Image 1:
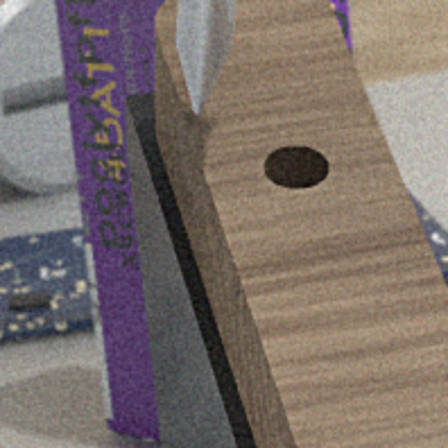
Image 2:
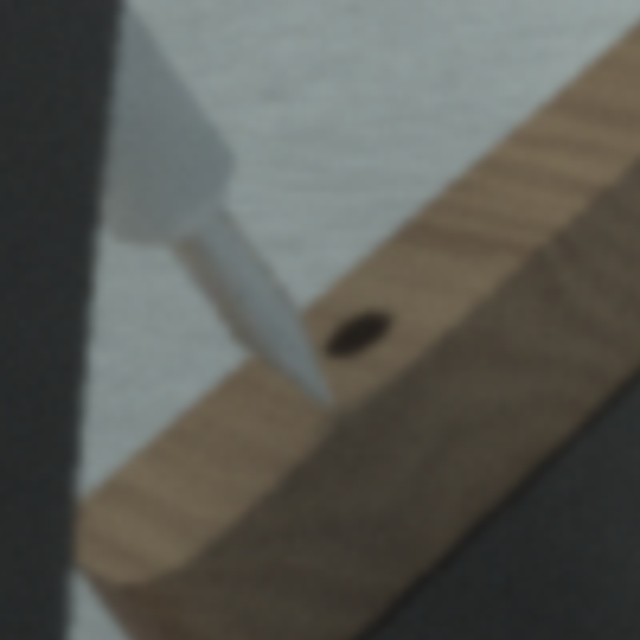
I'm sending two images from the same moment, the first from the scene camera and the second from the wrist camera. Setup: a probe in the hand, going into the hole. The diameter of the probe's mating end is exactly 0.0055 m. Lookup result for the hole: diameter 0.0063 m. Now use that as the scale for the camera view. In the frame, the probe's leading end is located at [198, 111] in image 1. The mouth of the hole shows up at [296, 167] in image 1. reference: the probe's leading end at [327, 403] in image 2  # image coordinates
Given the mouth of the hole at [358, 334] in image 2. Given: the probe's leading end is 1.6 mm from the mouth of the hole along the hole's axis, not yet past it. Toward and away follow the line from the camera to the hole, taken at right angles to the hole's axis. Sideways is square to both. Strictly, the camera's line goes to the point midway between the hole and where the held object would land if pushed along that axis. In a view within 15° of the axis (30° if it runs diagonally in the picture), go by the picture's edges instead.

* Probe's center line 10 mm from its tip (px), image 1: [205, 25]
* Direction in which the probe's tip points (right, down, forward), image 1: [-0.01, 0.70, 0.71]
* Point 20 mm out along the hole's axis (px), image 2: [236, 130]
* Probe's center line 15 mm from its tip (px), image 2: [214, 252]
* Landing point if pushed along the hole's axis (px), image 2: [337, 419]
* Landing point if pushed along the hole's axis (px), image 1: [198, 124]

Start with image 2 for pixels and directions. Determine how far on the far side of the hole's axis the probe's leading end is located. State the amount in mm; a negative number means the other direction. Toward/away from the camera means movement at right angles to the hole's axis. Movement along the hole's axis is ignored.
-10.2

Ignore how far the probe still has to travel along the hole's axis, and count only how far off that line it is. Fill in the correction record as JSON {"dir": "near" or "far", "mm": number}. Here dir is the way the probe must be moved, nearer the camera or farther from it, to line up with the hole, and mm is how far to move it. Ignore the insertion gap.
{"dir": "far", "mm": 10.2}

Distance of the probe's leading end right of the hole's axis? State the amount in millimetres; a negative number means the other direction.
-5.0

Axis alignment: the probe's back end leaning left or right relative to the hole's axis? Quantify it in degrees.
Left, 5 degrees

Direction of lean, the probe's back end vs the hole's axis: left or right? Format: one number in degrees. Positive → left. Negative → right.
+5

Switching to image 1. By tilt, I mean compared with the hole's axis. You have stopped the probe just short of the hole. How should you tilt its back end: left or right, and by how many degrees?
Left, 3°

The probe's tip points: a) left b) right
a

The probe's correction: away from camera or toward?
Toward the camera.

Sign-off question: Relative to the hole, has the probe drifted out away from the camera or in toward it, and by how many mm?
Out away from the camera, 6.2 mm
